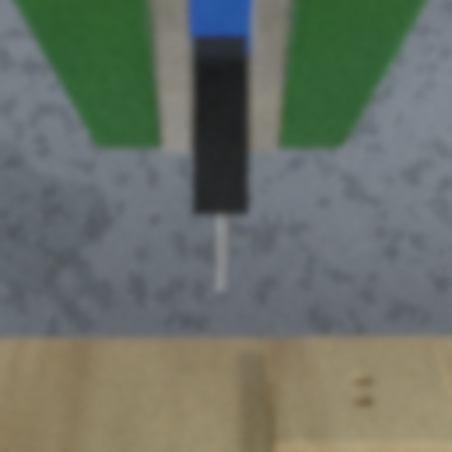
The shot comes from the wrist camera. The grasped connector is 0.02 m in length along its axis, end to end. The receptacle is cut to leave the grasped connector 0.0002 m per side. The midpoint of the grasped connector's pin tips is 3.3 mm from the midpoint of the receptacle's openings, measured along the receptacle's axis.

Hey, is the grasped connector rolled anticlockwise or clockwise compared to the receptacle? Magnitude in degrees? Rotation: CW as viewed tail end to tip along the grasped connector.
Unclear from this view: somewhere between 17° clockwise and 13° anticlockwise. A closer look or another angle would help.
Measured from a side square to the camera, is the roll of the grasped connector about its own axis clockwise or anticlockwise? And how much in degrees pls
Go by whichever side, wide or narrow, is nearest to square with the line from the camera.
Unclear from this view: probably between 26° clockwise and 4° anticlockwise. I'd look again from closer, or from another side.
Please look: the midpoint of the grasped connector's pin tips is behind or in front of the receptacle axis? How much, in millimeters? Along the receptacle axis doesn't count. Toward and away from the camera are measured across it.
14.0 mm behind
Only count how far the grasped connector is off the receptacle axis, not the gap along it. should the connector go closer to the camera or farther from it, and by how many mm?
closer to the camera, 14.0 mm
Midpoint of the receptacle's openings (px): (361, 389)
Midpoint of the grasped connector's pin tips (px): (221, 280)
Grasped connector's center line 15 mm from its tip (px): (220, 110)
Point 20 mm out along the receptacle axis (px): (375, 144)
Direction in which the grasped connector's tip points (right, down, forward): [0.01, 0.84, 0.54]
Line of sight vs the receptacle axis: 63°
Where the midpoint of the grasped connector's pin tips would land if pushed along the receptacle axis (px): (221, 315)
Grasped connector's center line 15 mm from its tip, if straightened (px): (220, 110)
